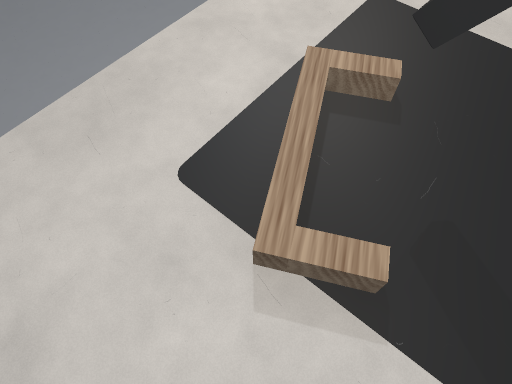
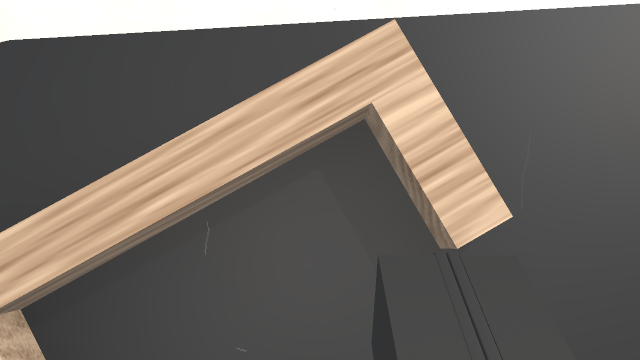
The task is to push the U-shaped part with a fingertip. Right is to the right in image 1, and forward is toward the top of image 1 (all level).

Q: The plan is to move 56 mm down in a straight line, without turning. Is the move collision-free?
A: Yes
